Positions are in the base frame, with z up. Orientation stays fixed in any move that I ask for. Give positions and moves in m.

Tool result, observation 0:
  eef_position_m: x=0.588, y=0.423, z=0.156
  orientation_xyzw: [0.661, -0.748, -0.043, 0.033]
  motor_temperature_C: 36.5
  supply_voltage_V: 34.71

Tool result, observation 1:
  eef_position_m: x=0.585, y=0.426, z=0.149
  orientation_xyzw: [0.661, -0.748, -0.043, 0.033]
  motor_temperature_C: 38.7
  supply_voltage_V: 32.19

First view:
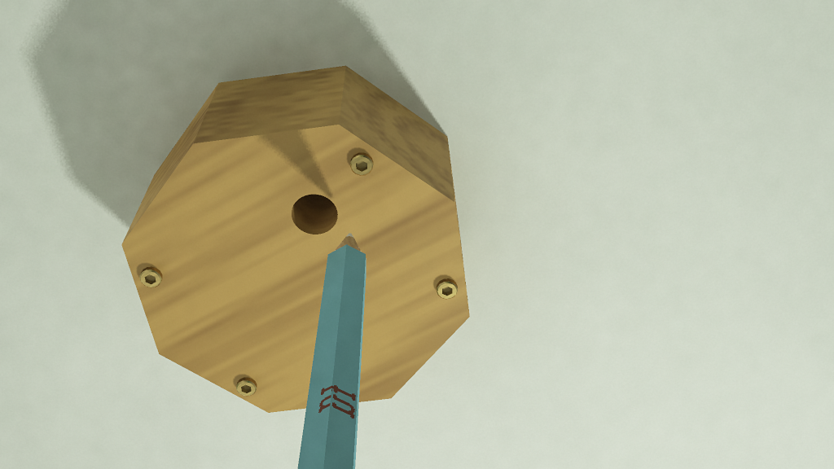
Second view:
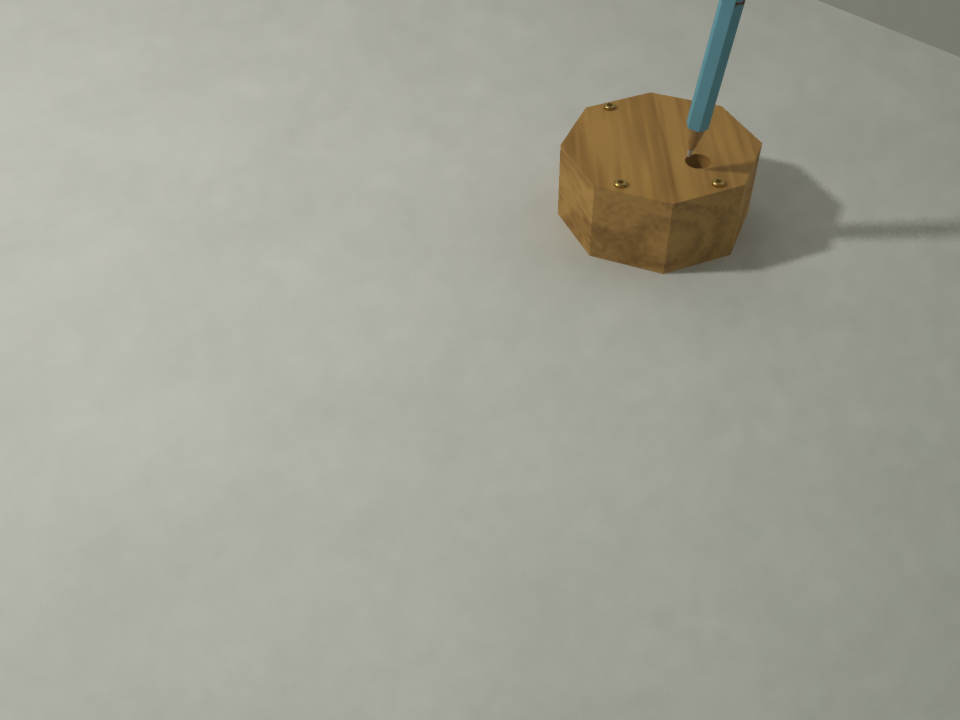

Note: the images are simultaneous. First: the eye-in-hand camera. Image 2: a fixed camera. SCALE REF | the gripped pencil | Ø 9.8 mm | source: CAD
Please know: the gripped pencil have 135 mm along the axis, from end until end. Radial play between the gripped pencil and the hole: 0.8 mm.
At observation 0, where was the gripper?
x=0.588, y=0.423, z=0.156

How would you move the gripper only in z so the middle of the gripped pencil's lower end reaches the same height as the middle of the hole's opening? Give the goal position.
x=0.585, y=0.426, z=0.142
